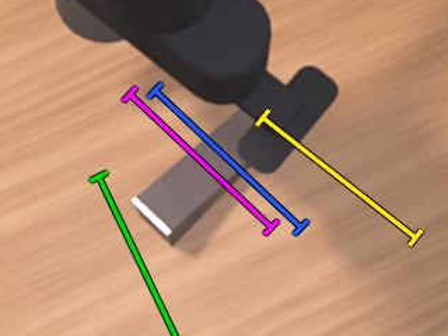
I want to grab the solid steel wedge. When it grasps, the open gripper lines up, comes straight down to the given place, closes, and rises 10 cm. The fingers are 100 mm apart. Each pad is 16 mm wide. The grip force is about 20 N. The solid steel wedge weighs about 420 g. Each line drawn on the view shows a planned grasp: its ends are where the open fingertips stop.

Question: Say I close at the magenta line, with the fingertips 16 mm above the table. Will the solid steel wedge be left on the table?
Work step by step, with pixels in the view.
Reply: Open fingertips: [129, 94] and [271, 227]
Way in: clear.
The fingers overlap it by 14 mm from their tips.
Width at the pads: 23 mm
Once gripped, the pads press on it head-on.
Weight: about 420 g
Center of mass: [201, 178], 6 mm horizontally from the middle of where it's gripped
The pads can hold that.
Answer: No
